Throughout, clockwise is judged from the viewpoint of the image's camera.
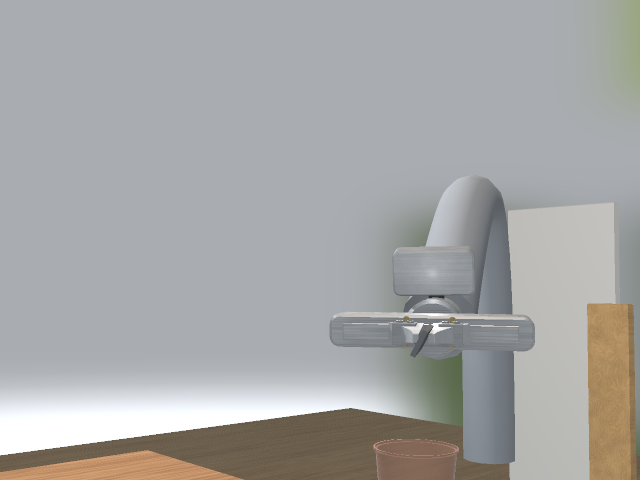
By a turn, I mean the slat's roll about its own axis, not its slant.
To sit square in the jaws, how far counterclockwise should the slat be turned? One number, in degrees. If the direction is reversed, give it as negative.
28
